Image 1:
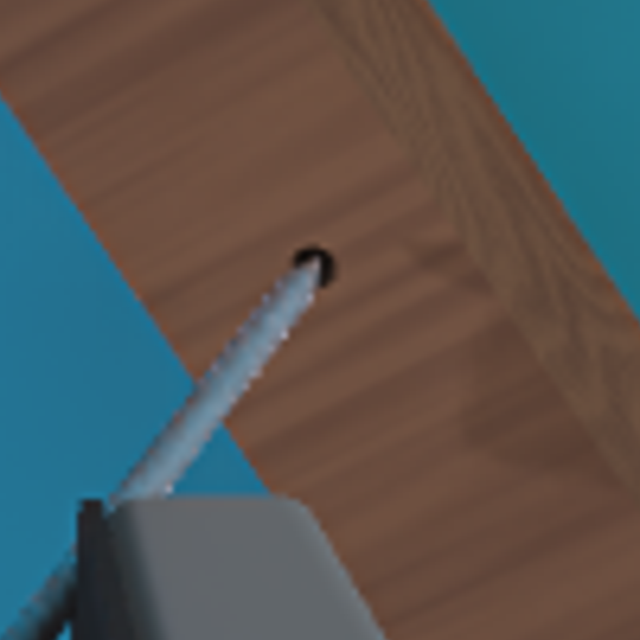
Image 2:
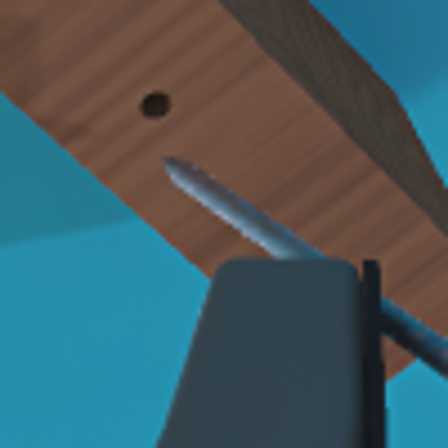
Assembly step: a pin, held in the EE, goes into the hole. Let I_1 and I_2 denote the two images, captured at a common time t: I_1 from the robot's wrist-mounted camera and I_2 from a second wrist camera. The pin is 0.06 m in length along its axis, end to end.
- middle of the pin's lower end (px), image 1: [317, 260]
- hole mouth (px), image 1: [313, 268]
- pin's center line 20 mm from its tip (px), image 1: [158, 468]
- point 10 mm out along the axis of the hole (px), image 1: [301, 341]
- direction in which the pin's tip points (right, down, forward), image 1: [0.54, -0.42, 0.73]
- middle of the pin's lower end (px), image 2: [162, 158]
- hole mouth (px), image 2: [155, 105]
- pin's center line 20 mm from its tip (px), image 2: [301, 256]
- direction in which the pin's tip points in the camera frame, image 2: [-0.54, -0.23, 0.81]
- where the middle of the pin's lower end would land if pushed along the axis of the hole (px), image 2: [152, 128]
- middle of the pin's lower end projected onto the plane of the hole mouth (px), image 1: [322, 233]

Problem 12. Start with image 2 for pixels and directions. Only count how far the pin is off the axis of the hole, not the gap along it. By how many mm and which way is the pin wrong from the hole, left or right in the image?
0.8 mm left

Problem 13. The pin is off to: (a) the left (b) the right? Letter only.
a

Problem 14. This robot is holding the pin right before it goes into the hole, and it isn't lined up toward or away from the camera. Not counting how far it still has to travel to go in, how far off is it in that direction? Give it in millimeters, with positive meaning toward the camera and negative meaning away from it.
-2.0 mm

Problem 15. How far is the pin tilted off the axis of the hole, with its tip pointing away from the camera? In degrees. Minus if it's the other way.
7.5

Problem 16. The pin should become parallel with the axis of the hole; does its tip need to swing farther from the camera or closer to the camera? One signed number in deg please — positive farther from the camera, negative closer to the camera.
-7.5

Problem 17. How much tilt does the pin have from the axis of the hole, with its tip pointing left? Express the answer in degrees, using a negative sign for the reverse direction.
19.8

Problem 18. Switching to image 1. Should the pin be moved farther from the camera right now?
Yes

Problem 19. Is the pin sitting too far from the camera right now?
No
